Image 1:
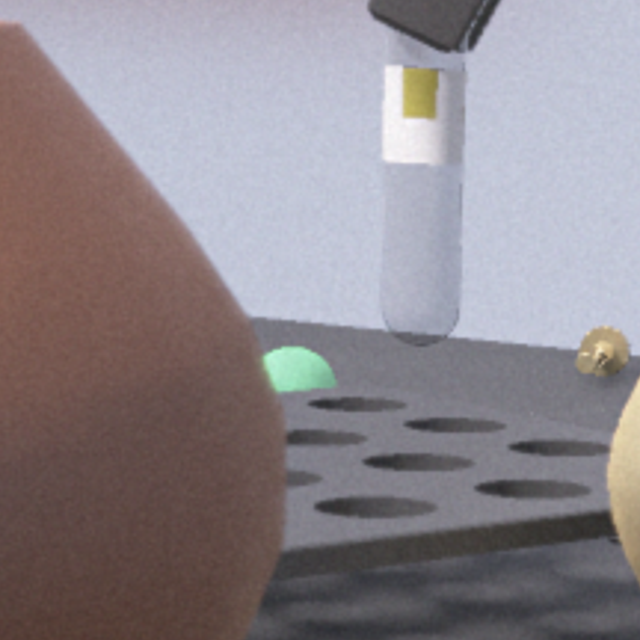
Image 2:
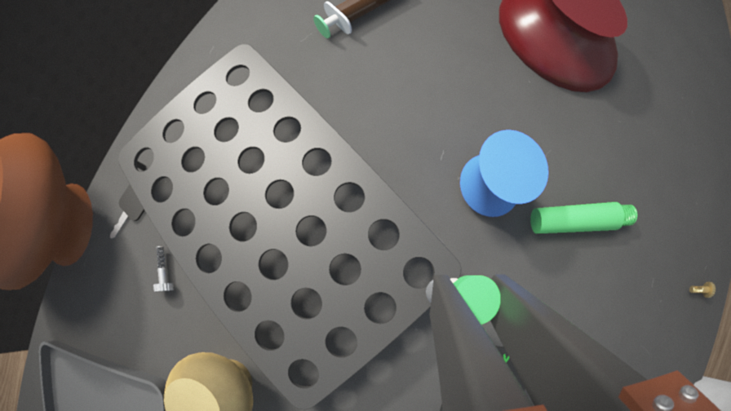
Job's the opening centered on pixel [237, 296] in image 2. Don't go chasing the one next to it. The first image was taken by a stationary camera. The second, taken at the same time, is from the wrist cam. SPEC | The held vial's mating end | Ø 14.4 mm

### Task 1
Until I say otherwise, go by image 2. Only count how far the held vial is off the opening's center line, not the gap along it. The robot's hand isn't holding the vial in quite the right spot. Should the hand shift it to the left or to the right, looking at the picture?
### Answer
It should shift it to the left.
